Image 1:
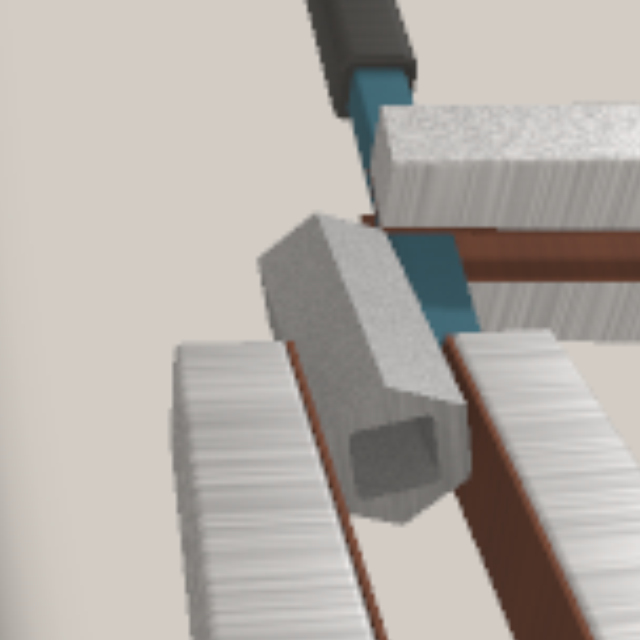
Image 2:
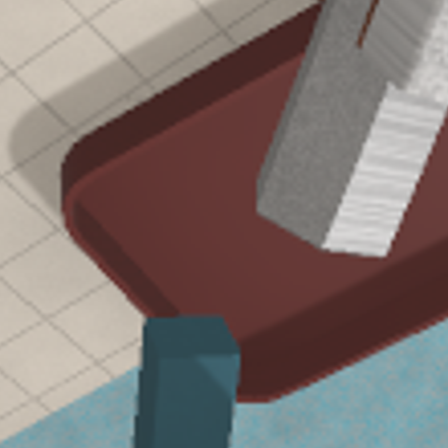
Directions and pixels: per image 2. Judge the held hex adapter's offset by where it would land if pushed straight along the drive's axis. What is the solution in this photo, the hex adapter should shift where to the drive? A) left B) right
A

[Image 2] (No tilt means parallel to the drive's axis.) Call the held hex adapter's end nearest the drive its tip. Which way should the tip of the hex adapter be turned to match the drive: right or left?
Right

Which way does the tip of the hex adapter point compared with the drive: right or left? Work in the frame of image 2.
Left

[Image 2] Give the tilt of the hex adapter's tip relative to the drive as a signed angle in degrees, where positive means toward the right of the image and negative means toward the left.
-15°

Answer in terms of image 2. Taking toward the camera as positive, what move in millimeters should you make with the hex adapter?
19.1 mm

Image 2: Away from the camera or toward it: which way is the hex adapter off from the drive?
away

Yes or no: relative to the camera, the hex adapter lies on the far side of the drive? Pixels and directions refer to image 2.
Yes

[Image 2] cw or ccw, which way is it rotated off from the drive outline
ccw

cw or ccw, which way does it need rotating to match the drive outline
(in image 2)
cw

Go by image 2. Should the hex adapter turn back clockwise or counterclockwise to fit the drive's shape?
clockwise
